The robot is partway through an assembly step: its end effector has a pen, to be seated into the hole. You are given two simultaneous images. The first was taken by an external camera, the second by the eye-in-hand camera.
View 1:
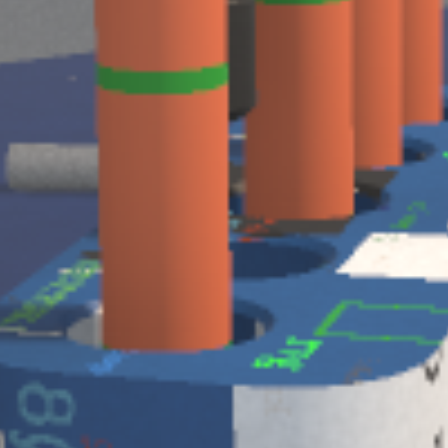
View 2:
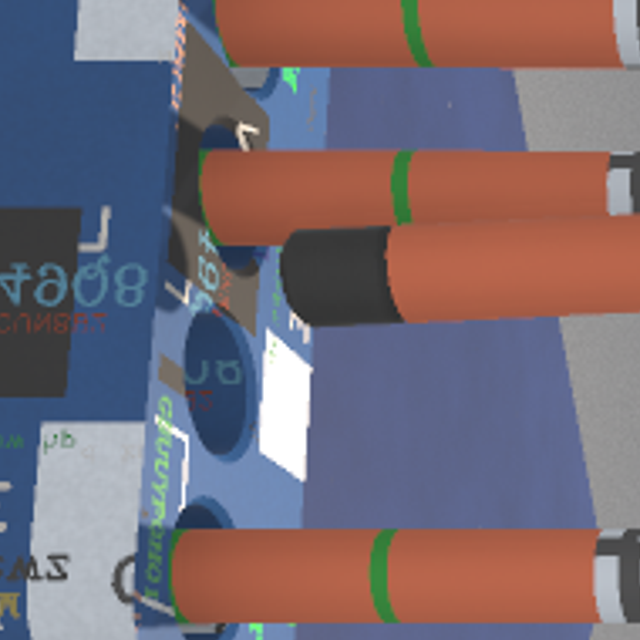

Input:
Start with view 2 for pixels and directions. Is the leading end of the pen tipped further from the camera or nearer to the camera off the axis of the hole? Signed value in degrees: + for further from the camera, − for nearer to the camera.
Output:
0
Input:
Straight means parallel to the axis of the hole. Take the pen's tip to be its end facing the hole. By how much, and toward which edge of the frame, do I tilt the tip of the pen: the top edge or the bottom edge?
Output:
3° toward the top edge
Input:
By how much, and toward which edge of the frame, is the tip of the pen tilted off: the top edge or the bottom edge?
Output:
3° toward the bottom edge
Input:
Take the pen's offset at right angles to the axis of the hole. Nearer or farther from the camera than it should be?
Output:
nearer
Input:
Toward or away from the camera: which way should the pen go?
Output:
Away from the camera
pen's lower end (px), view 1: (200, 116)
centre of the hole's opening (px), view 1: (238, 254)
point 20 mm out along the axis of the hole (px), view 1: (235, 13)
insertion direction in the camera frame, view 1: [0.01, 0.98, 0.17]
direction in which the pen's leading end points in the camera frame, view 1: [0.02, 0.99, 0.13]
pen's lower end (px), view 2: (296, 279)
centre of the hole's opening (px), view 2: (222, 383)
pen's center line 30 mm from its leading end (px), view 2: (590, 265)
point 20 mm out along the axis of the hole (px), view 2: (414, 384)
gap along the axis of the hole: 9.5 mm
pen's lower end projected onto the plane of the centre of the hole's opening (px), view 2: (202, 279)
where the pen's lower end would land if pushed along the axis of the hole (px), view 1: (201, 224)
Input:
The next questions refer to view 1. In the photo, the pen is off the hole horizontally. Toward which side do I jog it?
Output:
The right side
